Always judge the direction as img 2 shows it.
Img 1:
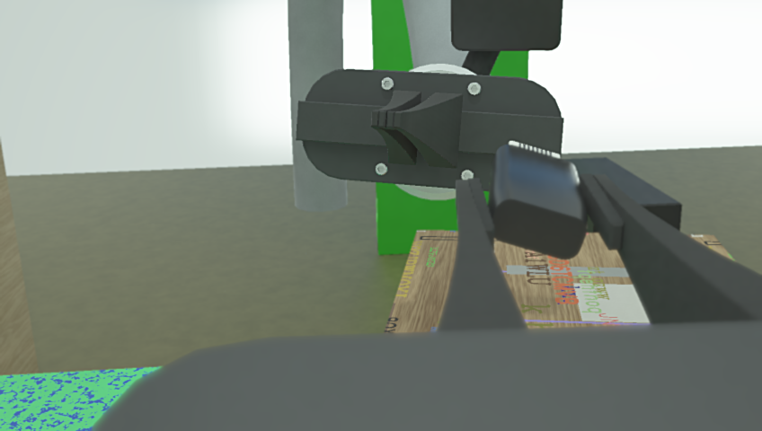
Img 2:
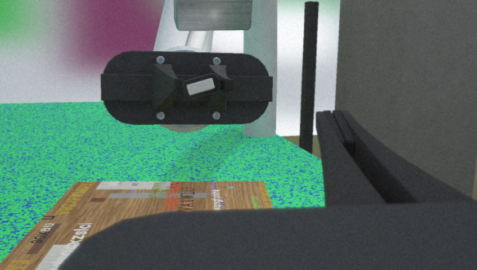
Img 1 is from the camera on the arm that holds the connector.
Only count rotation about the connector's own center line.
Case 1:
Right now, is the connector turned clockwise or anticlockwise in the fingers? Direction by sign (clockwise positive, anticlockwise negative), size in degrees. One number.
-17
